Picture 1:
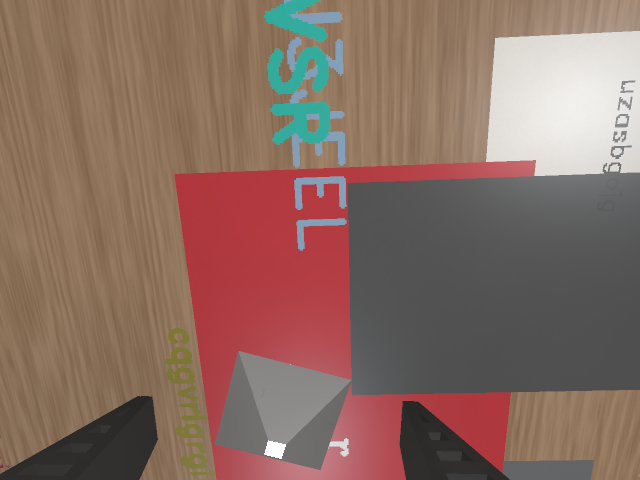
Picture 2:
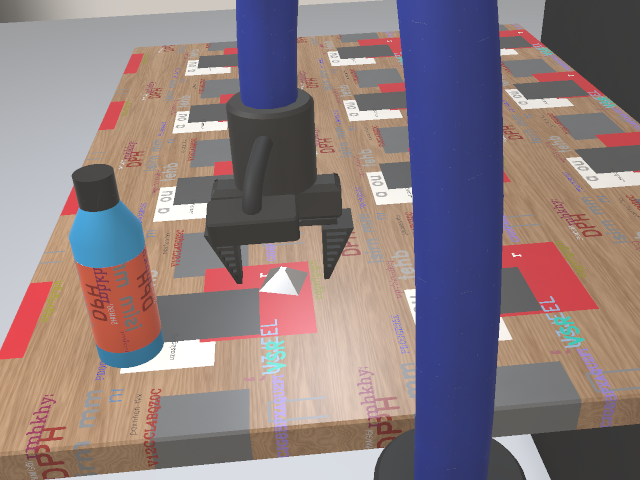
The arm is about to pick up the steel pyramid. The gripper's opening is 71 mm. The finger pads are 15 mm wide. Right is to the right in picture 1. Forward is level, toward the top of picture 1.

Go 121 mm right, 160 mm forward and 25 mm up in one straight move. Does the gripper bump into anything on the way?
Yes.
